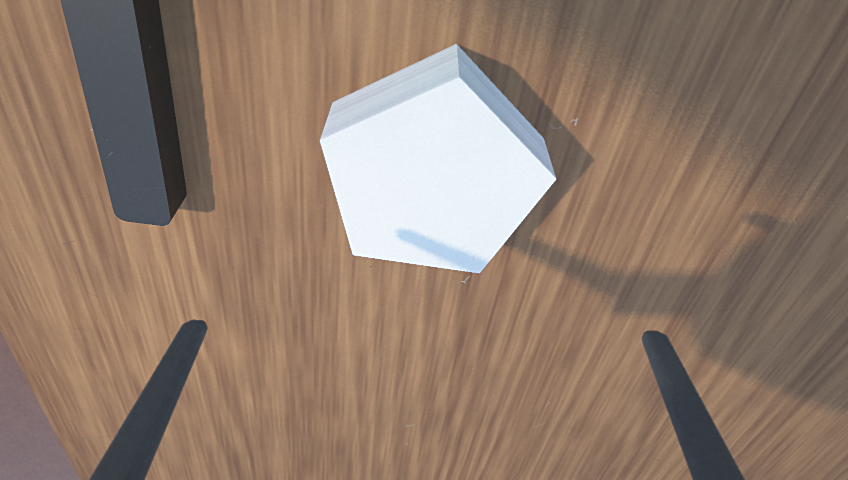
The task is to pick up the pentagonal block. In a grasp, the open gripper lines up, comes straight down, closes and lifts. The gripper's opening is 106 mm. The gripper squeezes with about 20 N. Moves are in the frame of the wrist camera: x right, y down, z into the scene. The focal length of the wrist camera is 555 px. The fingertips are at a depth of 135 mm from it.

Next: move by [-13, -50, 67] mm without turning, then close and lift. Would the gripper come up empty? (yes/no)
yes

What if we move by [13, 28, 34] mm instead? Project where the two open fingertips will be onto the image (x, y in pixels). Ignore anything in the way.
[293, 400] and [642, 409]

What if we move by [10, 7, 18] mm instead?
[268, 342] and [652, 351]
